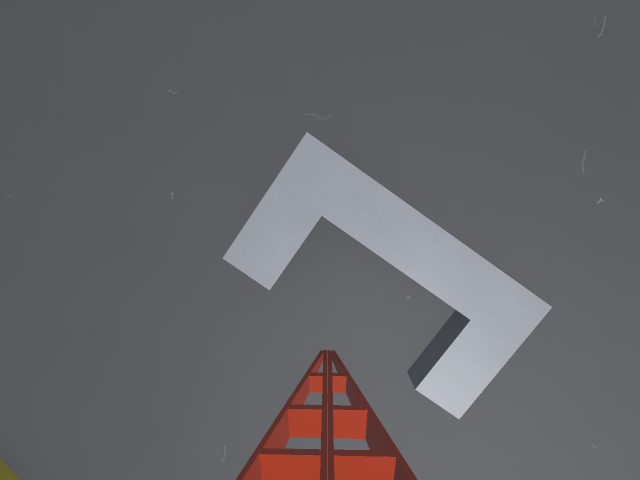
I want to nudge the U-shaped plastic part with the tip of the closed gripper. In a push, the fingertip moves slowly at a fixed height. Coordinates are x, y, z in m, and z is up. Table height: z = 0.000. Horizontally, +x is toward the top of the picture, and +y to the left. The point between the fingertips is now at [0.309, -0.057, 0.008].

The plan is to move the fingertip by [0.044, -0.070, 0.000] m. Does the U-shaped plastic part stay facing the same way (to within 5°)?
No.

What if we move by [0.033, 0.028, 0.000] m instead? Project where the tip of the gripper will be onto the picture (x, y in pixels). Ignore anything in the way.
[268, 287]
